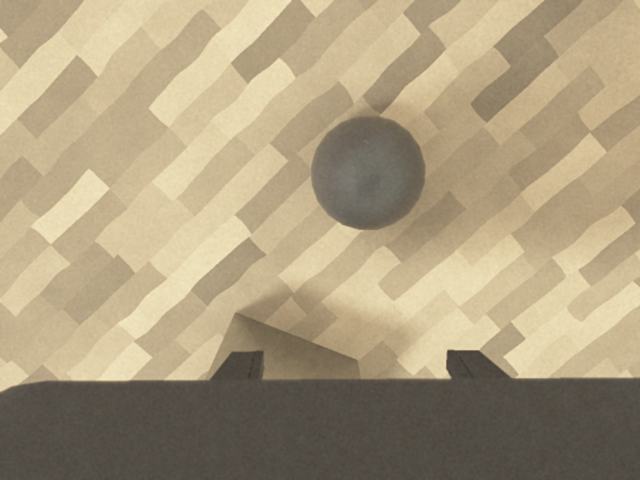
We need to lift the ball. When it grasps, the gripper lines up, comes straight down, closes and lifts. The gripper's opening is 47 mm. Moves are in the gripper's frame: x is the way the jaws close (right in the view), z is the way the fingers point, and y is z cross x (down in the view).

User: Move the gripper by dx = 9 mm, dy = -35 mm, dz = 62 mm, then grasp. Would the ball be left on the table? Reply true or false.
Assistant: false

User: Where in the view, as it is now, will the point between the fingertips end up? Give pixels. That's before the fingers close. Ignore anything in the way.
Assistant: (367, 192)

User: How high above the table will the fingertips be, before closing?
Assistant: 23 mm

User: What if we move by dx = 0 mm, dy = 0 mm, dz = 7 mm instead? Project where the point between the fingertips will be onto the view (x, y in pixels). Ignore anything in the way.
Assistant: (353, 347)

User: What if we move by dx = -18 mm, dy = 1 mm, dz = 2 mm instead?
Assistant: (284, 359)
